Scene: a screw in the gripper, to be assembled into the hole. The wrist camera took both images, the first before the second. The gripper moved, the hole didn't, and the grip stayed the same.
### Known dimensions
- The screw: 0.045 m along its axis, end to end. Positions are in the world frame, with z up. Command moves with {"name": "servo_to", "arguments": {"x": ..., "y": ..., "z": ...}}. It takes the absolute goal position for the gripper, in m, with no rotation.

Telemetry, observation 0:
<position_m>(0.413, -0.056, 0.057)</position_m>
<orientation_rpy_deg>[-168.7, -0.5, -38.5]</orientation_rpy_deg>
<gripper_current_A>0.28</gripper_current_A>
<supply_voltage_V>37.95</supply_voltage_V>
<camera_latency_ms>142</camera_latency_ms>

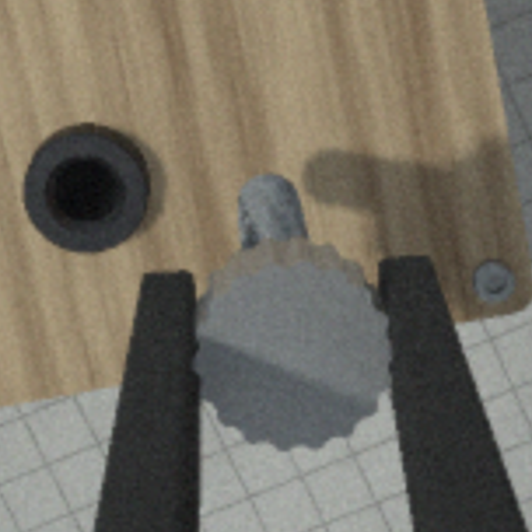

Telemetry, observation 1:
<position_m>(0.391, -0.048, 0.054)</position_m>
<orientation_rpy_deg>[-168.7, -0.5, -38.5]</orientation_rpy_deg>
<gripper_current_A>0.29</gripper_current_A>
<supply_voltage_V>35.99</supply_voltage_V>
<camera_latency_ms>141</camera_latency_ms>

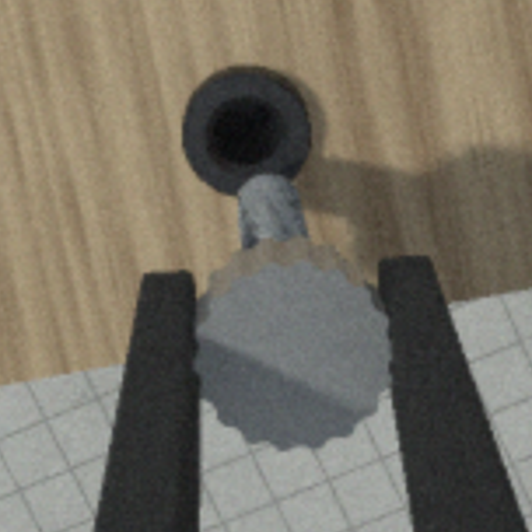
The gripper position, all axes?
(0.391, -0.048, 0.054)
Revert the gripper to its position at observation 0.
{"name": "servo_to", "arguments": {"x": 0.413, "y": -0.056, "z": 0.057}}
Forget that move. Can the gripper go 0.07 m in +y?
{"name": "servo_to", "arguments": {"x": 0.391, "y": 0.022, "z": 0.054}}
